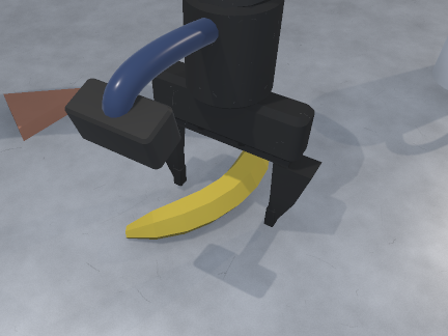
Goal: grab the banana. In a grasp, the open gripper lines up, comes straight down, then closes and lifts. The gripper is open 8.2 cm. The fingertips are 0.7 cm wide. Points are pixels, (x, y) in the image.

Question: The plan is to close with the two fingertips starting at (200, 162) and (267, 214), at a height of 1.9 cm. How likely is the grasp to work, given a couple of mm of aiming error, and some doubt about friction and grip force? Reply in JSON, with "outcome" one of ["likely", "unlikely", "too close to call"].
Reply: {"outcome": "too close to call"}
